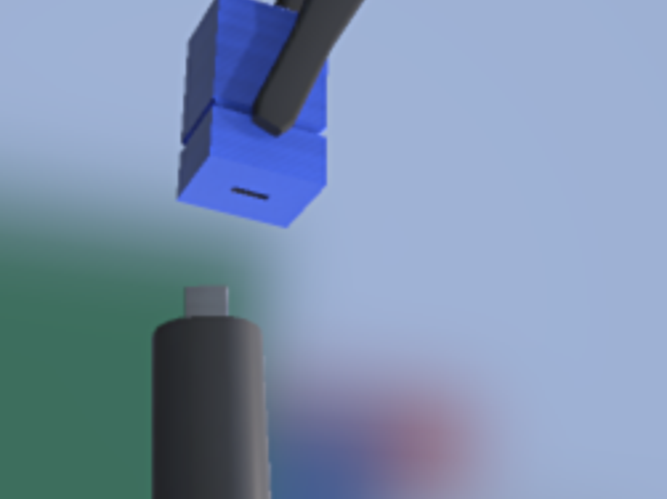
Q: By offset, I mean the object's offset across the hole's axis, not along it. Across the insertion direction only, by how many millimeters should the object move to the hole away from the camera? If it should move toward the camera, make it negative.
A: +16.2 mm
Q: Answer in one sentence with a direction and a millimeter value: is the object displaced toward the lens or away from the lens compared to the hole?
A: It is displaced 16.2 mm toward the lens.
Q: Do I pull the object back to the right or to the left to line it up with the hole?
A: right
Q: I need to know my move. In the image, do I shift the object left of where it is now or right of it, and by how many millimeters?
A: Right of it, 5.2 mm
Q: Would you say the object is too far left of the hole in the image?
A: Yes
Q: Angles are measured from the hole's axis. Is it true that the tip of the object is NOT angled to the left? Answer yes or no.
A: no
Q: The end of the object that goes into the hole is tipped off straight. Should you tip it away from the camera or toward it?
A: toward
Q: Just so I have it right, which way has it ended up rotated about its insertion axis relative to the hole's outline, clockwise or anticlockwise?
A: Anticlockwise
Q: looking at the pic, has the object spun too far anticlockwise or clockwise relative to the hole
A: anticlockwise
